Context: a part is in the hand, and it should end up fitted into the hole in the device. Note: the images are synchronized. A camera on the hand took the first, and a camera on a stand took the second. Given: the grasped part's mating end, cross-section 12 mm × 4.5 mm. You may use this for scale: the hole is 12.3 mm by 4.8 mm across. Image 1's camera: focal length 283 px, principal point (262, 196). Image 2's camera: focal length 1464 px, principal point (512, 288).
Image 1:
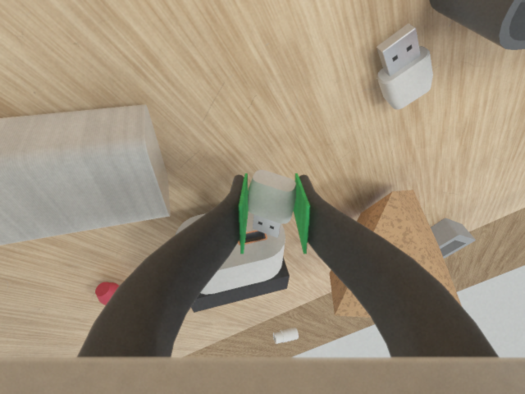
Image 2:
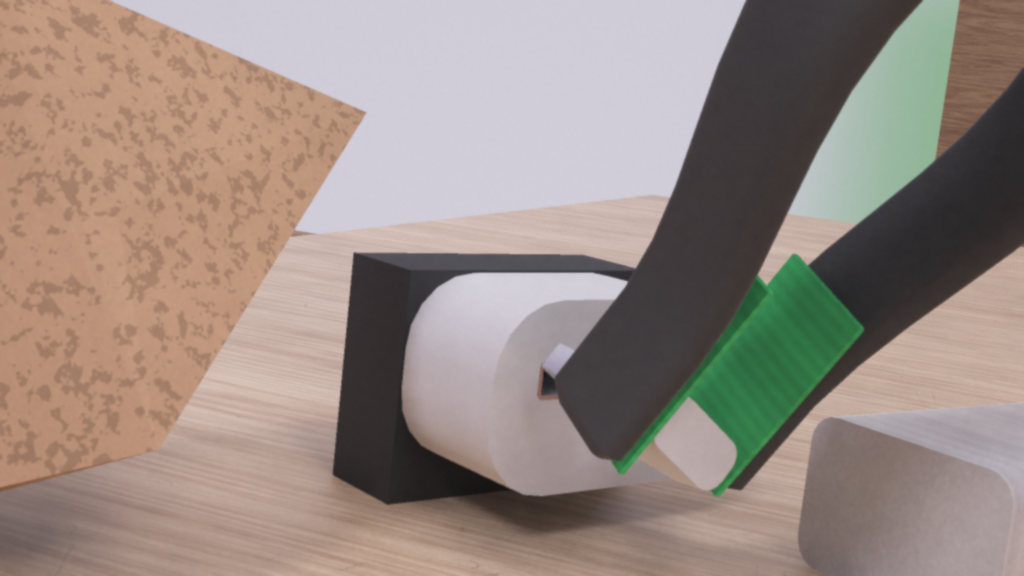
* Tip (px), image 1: (266, 229)
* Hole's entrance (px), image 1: (251, 236)
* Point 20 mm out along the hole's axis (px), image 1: (250, 211)
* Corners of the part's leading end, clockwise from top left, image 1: (256, 221), (281, 230), (277, 238), (252, 229)
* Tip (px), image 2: (572, 376)
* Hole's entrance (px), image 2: (572, 378)
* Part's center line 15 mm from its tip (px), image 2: (632, 409)
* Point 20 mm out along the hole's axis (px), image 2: (662, 410)
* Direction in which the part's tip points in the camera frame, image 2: [-0.52, -0.26, 0.81]
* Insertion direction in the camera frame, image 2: [-0.62, -0.18, 0.77]
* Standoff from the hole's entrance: 7.0 mm
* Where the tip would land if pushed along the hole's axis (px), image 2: (543, 365)
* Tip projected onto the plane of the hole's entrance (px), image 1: (266, 238)
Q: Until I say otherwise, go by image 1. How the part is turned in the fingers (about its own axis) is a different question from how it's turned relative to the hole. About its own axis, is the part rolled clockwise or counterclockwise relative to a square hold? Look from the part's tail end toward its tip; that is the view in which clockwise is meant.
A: Clockwise
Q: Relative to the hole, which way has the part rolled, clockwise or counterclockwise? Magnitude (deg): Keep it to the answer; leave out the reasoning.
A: 36.3° clockwise
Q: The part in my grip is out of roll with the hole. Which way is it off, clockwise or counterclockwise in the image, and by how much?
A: Clockwise, by 36.3°.
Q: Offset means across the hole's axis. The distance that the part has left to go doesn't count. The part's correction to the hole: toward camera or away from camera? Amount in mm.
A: Away from camera, 0.7 mm.
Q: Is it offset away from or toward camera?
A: Toward
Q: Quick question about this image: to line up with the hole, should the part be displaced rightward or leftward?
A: It should be displaced leftward.
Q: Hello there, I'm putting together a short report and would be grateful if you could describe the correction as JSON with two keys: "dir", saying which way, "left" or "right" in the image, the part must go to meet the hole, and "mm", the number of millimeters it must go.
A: {"dir": "left", "mm": 6.7}
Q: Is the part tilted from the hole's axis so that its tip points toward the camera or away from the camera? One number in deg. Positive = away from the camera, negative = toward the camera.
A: -5.7
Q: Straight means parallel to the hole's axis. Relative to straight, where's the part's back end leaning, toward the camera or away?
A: It's leaning away from the camera.
